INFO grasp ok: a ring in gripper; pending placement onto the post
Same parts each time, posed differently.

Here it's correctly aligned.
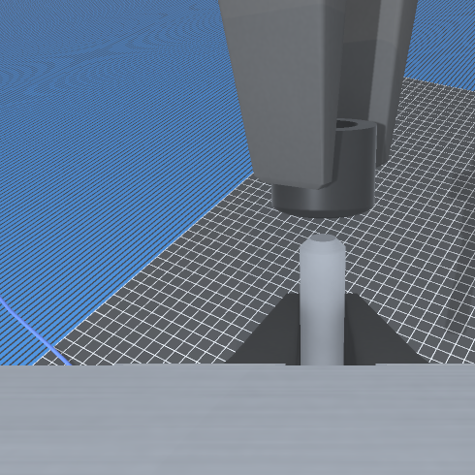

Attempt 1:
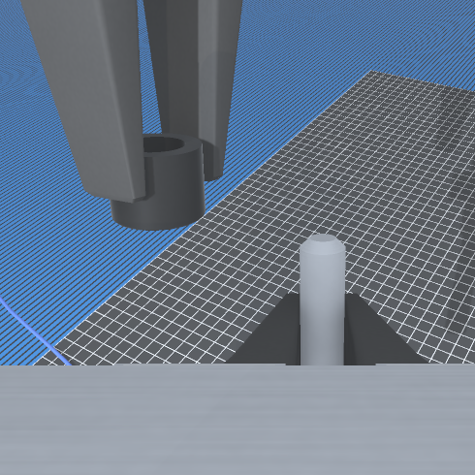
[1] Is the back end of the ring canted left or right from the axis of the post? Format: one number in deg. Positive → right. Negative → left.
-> 1
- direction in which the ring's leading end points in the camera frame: [-0.03, 0.91, 0.41]

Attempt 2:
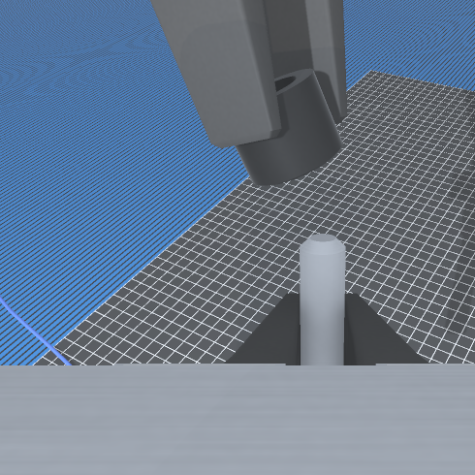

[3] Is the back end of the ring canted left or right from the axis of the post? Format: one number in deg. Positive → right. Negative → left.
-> -23
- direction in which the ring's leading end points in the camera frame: [0.38, 0.83, 0.41]

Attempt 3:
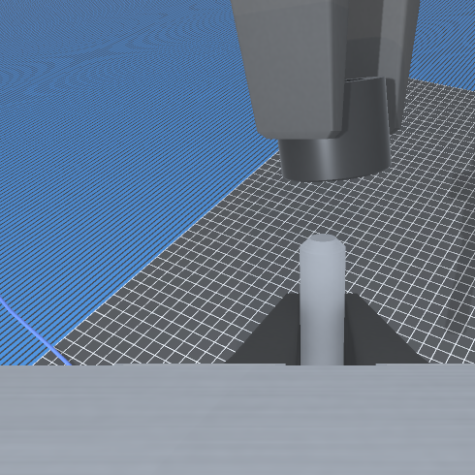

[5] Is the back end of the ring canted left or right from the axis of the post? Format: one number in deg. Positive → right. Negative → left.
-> -6
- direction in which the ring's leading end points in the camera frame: [0.11, 0.95, 0.29]

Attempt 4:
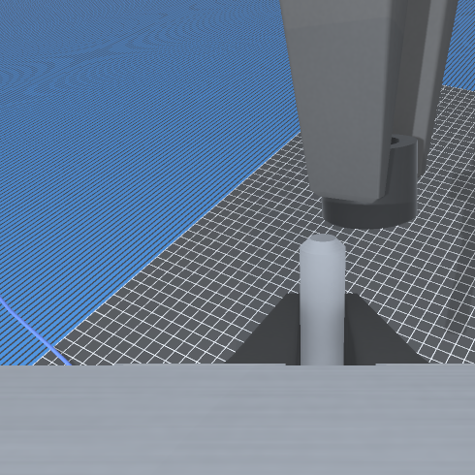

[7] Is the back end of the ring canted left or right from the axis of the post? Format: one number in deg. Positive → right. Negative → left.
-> -3
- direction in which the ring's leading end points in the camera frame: [0.06, 0.94, 0.33]

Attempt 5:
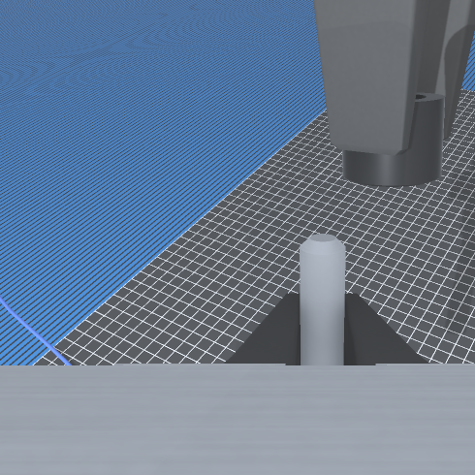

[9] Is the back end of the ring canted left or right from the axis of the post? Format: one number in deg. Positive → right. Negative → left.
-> -2
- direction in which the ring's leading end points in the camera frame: [0.03, 0.94, 0.34]

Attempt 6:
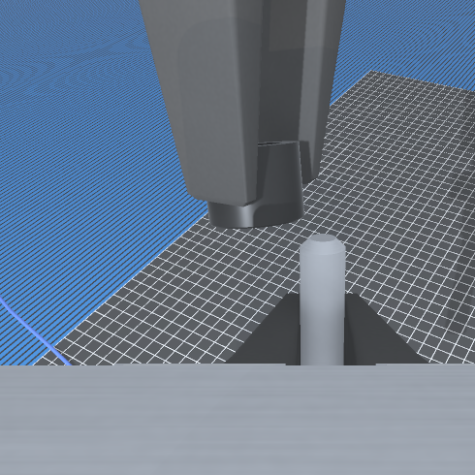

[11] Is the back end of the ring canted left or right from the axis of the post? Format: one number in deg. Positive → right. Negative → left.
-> -4
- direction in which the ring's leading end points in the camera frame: [0.07, 0.97, 0.22]
